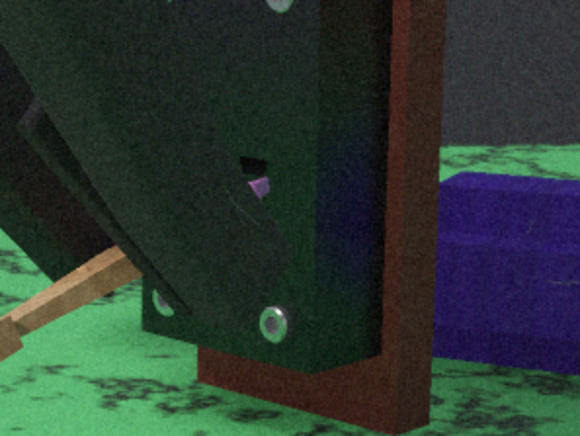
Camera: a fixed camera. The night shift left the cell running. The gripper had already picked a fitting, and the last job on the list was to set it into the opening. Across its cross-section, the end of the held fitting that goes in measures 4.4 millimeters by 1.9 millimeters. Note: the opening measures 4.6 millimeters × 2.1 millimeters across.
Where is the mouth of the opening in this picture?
[253, 166]
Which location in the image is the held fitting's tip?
[256, 188]
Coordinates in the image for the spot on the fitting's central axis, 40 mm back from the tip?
[51, 305]
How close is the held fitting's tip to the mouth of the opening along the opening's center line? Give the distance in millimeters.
7.9 mm
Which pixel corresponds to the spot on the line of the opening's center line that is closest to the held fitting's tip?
[208, 174]
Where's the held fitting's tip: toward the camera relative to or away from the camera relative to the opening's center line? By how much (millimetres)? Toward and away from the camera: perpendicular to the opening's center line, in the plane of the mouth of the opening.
Toward, 7.3 mm
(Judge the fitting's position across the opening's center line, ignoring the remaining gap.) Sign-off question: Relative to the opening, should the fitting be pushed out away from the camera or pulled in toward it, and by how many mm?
Out away from the camera, 7.3 mm
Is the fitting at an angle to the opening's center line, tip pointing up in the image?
Yes
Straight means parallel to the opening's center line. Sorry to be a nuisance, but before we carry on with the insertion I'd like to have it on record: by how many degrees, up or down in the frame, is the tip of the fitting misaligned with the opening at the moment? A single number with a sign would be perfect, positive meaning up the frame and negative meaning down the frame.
+11°
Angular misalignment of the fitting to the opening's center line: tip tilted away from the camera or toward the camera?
Away
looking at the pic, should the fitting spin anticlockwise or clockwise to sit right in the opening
clockwise
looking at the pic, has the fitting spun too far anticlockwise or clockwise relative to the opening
anticlockwise
